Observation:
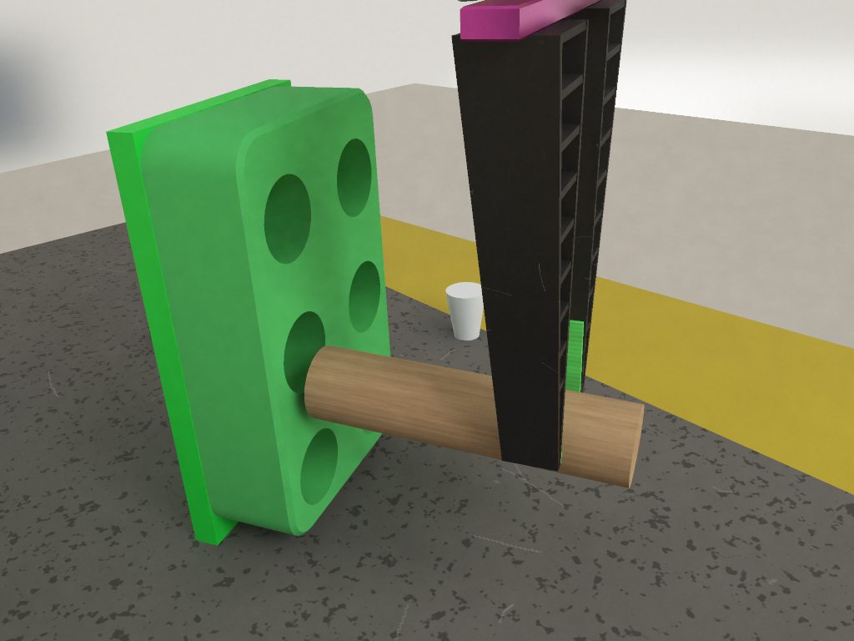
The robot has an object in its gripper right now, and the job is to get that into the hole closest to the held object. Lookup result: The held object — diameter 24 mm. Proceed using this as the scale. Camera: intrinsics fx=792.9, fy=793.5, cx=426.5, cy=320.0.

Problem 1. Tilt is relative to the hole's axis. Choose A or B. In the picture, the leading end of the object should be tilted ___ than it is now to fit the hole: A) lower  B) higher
A
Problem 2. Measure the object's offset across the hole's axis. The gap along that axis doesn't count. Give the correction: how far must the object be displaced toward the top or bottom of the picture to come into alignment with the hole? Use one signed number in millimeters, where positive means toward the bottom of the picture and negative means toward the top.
-8 mm
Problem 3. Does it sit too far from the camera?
Yes.
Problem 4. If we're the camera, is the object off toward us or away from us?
away from us
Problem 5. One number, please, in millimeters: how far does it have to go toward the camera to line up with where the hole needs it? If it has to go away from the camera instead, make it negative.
+5 mm
